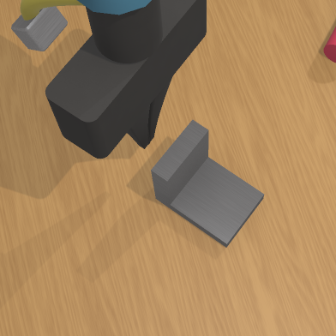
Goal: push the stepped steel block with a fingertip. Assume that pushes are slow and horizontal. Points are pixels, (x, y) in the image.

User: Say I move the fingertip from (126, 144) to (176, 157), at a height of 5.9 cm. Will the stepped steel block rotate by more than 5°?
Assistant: No.

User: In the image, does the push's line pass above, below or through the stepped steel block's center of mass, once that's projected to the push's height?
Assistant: Through it

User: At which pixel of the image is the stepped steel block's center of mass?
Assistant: (195, 179)
